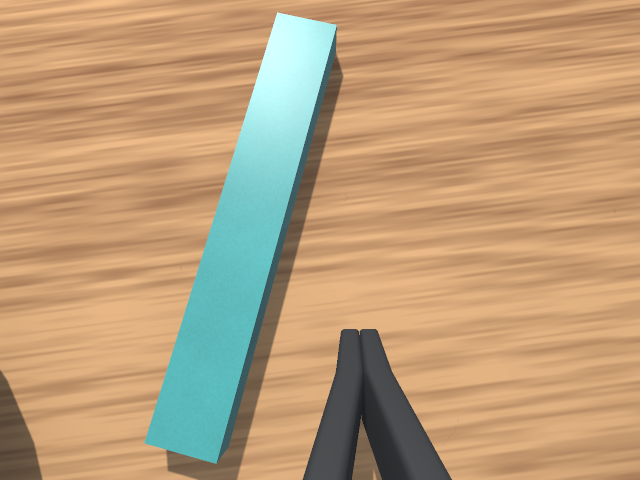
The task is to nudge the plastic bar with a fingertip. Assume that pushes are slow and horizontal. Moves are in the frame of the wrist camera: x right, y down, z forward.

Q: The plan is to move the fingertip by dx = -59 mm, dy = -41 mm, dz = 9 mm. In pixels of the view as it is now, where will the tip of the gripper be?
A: (179, 227)

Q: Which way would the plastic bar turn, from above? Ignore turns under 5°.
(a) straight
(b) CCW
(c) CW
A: c
